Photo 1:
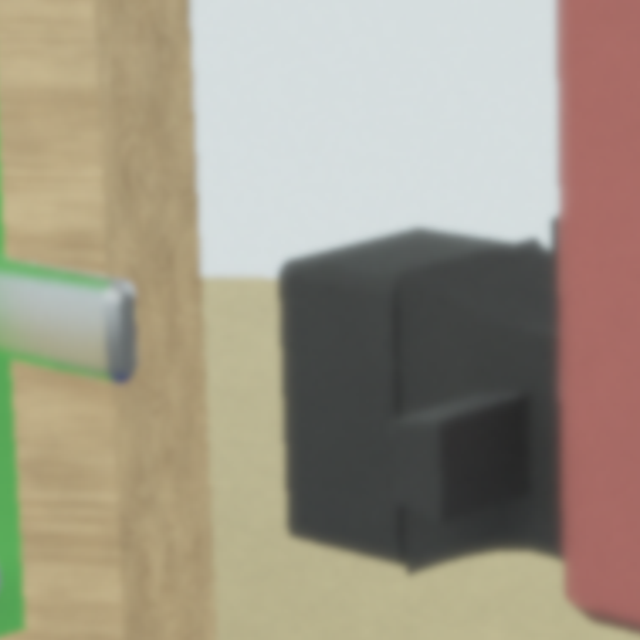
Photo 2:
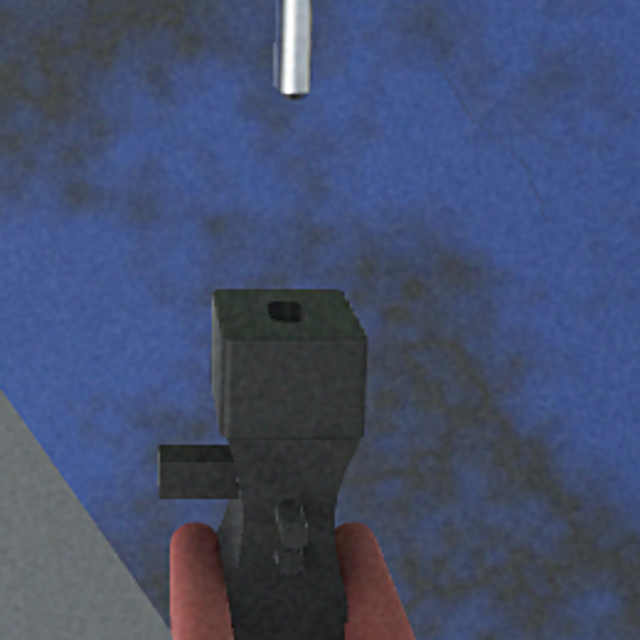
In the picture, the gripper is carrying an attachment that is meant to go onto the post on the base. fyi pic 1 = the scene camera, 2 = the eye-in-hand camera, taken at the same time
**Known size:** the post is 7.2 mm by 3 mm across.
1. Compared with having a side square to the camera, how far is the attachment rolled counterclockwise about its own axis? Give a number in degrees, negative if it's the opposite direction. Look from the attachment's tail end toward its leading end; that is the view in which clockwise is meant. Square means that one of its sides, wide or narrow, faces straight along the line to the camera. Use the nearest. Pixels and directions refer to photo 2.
-6
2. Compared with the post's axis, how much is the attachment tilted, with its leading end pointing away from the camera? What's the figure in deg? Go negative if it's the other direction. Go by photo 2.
0
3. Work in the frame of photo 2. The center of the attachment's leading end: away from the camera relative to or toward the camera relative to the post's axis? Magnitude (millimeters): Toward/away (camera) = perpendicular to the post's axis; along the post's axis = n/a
0.0 mm
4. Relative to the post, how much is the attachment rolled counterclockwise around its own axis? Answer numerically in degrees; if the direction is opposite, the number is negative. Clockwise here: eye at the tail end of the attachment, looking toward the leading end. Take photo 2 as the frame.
0
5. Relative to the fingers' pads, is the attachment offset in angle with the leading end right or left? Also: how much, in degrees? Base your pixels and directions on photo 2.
0°
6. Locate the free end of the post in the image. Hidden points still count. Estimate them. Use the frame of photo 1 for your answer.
[128, 333]
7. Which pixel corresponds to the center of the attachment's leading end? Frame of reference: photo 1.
[354, 380]
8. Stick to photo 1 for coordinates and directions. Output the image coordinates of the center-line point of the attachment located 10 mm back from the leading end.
[474, 405]
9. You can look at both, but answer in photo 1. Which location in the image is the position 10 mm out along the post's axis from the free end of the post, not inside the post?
[232, 355]
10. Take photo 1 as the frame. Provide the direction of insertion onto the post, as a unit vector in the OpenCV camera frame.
[-0.68, -0.14, 0.72]
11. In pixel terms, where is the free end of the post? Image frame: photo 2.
[291, 96]
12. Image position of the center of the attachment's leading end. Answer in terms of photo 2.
[286, 311]
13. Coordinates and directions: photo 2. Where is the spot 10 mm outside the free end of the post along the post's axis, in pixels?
[289, 200]
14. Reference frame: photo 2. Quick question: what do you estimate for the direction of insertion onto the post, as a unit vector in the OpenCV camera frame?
[0.00, -0.97, -0.23]
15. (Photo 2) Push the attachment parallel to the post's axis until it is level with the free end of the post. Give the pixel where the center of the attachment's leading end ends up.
[291, 96]
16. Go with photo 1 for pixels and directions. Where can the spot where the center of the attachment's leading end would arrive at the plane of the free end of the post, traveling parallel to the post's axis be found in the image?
[128, 333]
